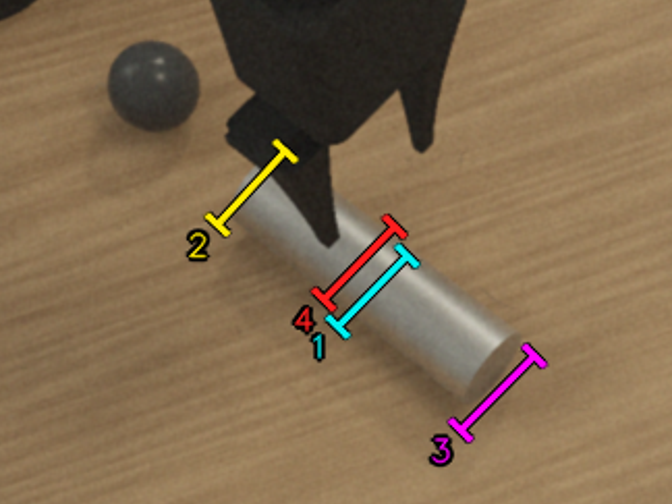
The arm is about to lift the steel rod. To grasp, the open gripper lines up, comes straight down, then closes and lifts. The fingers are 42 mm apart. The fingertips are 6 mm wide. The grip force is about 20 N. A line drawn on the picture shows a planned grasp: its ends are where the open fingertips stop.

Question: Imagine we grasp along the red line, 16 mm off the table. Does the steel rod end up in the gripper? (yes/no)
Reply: yes
